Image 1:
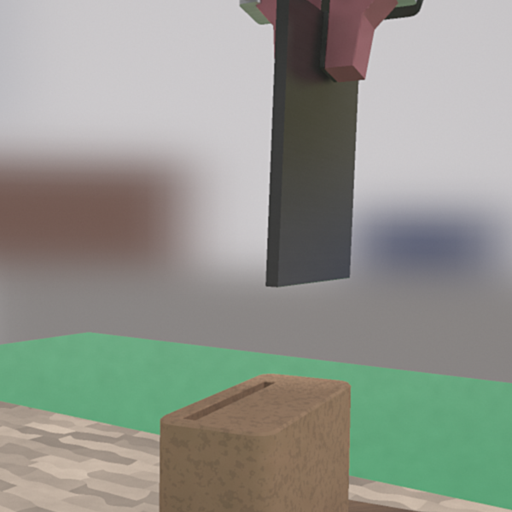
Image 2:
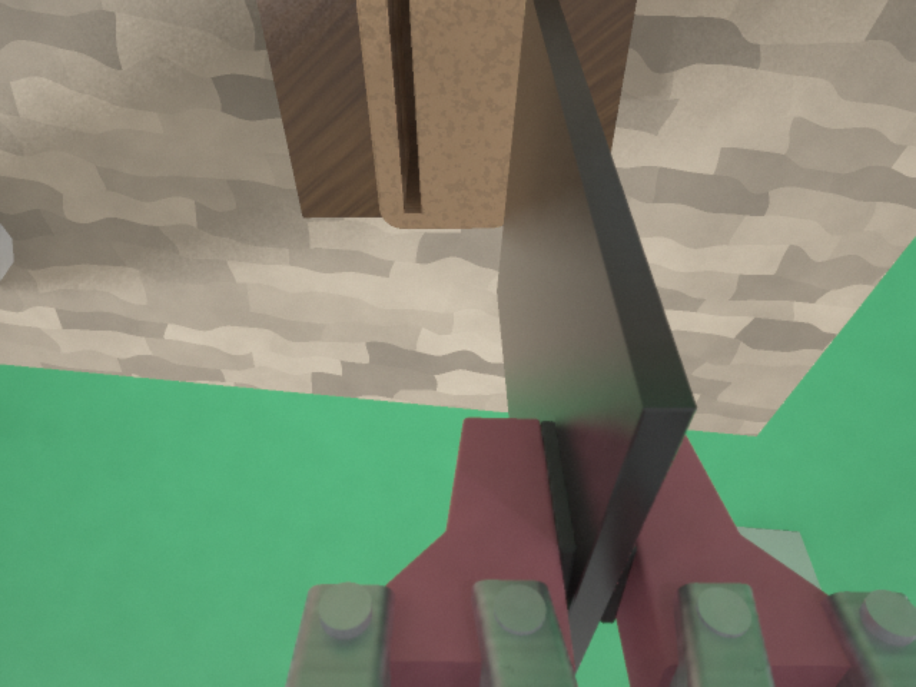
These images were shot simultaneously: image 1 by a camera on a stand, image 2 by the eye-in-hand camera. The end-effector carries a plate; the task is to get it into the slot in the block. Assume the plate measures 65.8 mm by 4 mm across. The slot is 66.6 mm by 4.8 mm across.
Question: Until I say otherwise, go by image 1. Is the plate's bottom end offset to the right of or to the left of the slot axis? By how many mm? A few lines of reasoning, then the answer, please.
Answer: Leading end at [312, 281], slot at [233, 398]
Gap along the axis ≈ 40.2 mm
Pushed straight in, it lands at [310, 401]
Its miss has a component of 76.5 px to the right
Scale that way ≈ 2.98 px/mm
Offset = 76.5 / 2.98 = 25.7 mm
Final answer: Right, 25.7 mm

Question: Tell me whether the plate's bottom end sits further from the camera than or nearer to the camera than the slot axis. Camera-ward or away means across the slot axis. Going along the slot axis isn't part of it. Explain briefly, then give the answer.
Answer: Image 1: leading end at [312, 281], slot at [233, 398]
Image 2: leading end at [519, 163], slot at [404, 100]
Let g be the gap along the axis, d the offset away from image 1's camera, and s the offset to the right in image 1
s ≈ 25.7 mm
In image 1 it looks 38.5 mm out along the axis: 0.98 g + 0.21 d - 0.01 s = 38.5
In image 2 it looks 8.4 mm out along the axis: 0.46 g - 0.76 d - 0.46 s = 8.4
Solving: g = 40.1 mm, d = -2.4 mm
Final answer: Nearer

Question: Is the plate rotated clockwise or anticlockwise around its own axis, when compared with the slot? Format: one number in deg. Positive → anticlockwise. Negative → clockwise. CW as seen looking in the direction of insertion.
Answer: -3

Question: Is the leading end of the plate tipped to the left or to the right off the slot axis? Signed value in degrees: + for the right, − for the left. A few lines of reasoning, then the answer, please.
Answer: Leading end at [312, 281]
50 mm back along its center line: [318, 129]
If it were straight, that would be at [315, 129]
The difference has a component of 3.6 px to the right
At about 3.07 px/mm, that's 3.6 / 3.07 = 1.2 mm
Its tail end leans asin(1.2 / 50) = 1° that way, so its leading end points to the left
Final answer: -1
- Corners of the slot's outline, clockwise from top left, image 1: [180, 418], [264, 380], [275, 382], [195, 419]
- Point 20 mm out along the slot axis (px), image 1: [234, 339]
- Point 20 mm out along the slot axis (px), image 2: [400, 143]
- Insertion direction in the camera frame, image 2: [0.00, -0.72, 0.69]
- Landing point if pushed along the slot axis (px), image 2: [508, 70]
